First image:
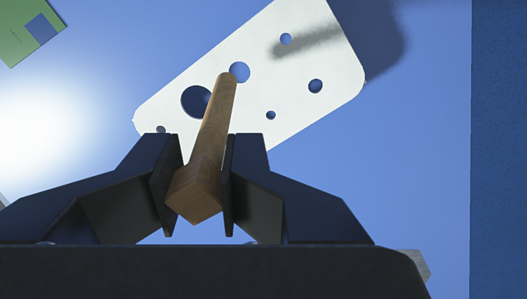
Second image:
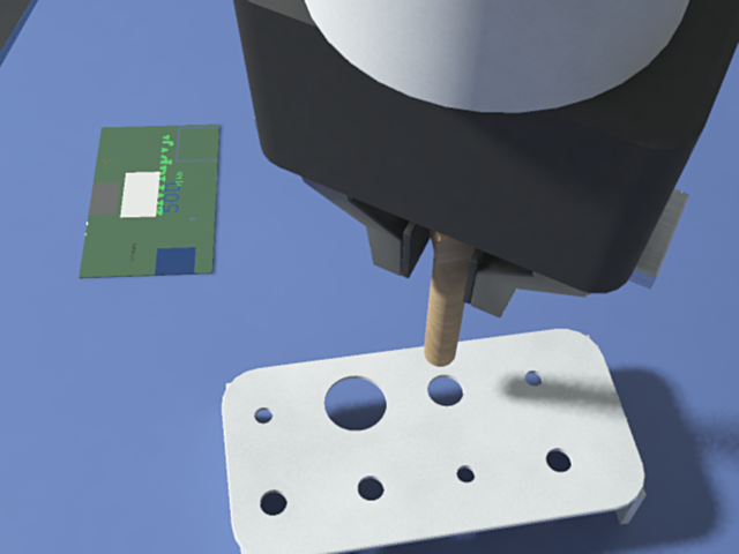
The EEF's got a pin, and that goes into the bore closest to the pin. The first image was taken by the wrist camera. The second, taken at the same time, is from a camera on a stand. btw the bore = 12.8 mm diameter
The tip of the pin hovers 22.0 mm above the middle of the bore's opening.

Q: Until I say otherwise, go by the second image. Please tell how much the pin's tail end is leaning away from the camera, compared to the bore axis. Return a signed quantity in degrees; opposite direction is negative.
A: -8.2

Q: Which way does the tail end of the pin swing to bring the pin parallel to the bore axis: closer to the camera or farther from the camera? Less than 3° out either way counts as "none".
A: farther

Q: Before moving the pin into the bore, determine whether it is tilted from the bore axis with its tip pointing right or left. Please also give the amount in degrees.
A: right, 0.2°

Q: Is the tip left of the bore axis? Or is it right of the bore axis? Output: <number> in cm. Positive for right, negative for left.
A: -0.39

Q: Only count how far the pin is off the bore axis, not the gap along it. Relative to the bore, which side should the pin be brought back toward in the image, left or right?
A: Right

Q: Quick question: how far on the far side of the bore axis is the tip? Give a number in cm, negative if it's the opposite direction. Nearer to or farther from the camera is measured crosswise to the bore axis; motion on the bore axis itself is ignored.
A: +0.13

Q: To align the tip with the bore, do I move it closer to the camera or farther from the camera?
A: closer
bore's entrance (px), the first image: x=239, y=72
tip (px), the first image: x=226, y=82
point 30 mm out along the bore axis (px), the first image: x=232, y=86
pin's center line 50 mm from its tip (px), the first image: x=212, y=135
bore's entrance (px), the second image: x=445, y=390
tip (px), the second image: x=440, y=352
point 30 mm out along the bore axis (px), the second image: x=453, y=344
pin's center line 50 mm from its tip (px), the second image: x=449, y=281
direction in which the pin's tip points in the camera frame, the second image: [0.01, 0.47, 0.88]
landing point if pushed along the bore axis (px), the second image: x=435, y=385
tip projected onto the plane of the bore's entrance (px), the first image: x=232, y=72

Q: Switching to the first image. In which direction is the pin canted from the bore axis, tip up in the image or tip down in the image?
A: up

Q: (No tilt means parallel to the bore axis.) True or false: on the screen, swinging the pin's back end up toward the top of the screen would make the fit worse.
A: False

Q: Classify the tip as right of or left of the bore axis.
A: left

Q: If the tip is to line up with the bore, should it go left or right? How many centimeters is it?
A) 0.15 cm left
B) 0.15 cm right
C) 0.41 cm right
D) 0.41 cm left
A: C
